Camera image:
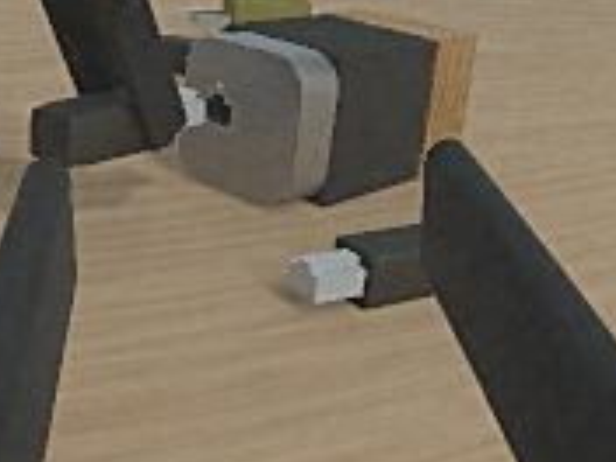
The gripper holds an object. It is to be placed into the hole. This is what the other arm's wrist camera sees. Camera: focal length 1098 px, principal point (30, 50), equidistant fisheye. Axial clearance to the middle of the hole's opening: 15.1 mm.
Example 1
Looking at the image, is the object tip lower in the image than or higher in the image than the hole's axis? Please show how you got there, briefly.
Tip at (189, 107), hole at (216, 112)
Gap along the axis ≈ 15.1 mm
Pushed straight in, it lands at (224, 101)
Its miss has a component of 9.1 px up in the image
Scale that way ≈ 3.31 px/mm
Offset = 9.1 / 3.31 = 2.7 mm
Answer: higher

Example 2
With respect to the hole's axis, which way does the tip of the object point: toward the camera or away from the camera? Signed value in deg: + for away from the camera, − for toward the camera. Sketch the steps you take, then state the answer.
Tip at (189, 107)
50 mm back along its center line: (66, 133)
If it were straight, that would be at (56, 129)
The difference has a component of 9.0 px toward the camera
At about 2.39 px/mm, that's 9.0 / 2.39 = 3.8 mm
Its back end leans asin(3.8 / 50) = 4° that way, so its tip points away from the camera
Answer: 4

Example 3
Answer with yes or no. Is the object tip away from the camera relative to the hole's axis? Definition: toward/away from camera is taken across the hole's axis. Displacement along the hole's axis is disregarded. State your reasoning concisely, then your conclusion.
Tip at (189, 107), hole at (216, 112)
Gap along the axis ≈ 15.1 mm
Pushed straight in, it lands at (224, 101)
Its miss has a component of 9.8 px toward the camera
Scale that way ≈ 2.41 px/mm
Offset = 9.8 / 2.41 = 4.1 mm
Answer: no

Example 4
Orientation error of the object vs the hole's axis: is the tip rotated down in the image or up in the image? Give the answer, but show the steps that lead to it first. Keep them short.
Tip at (189, 107)
50 mm back along its center line: (66, 133)
If it were straight, that would be at (56, 129)
The difference has a component of 6.0 px down in the image
At about 3.84 px/mm, that's 6.0 / 3.84 = 1.6 mm
Its back end leans asin(1.6 / 50) = 2° that way, so its tip points up in the image
Answer: up
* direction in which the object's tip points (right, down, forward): [0.74, -0.10, 0.67]
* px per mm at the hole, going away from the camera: 2.4
